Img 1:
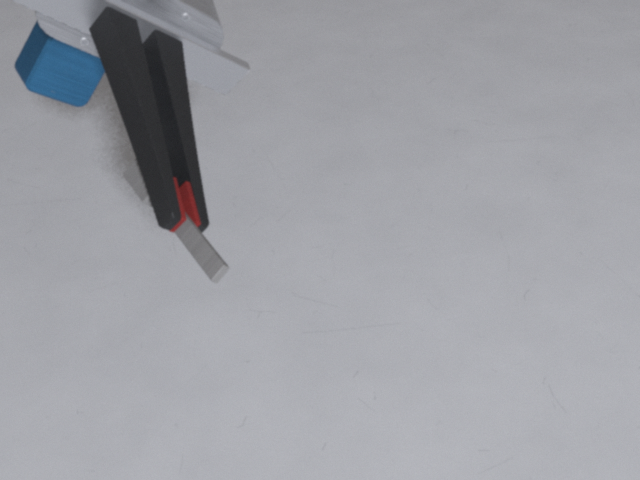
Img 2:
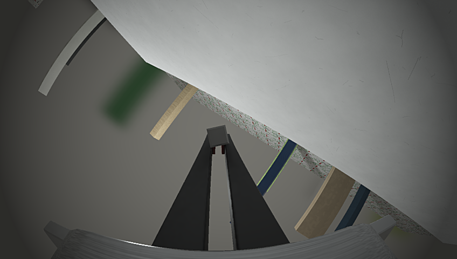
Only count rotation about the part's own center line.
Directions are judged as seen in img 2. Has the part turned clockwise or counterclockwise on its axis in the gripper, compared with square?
Counterclockwise
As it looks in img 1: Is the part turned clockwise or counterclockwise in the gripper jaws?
Clockwise
